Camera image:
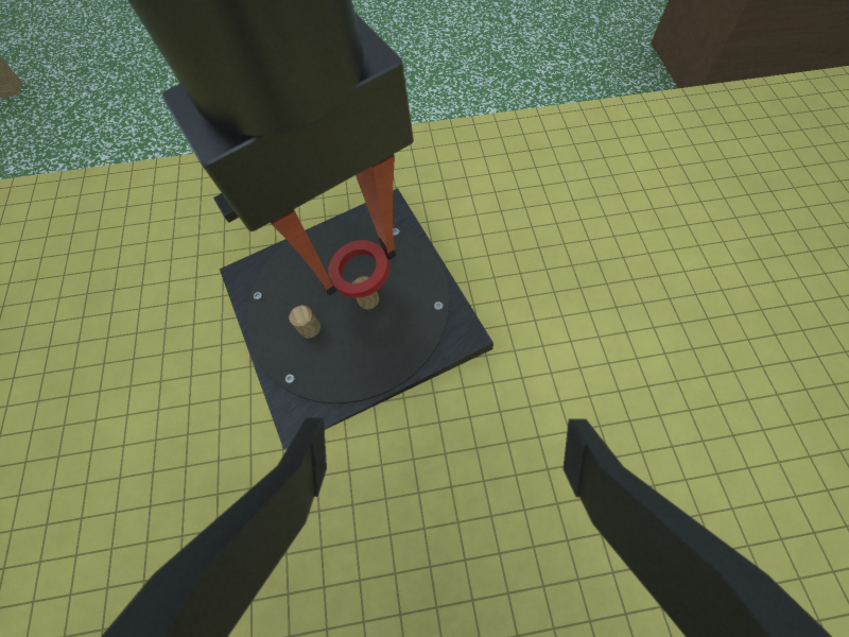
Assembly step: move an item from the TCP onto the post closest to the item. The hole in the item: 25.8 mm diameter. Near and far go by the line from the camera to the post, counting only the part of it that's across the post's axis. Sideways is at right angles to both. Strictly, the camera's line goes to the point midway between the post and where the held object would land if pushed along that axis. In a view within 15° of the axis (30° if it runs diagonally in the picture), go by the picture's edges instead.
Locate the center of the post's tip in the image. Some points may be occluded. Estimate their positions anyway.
x=362, y=285

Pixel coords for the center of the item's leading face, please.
x=360, y=271

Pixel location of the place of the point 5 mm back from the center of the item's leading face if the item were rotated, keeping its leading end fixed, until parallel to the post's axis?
x=358, y=267

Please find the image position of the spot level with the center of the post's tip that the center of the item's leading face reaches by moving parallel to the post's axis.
x=363, y=278

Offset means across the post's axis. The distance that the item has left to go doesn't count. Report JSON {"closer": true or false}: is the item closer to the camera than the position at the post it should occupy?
{"closer": false}

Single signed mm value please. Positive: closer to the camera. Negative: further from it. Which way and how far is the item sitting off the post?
-4.4
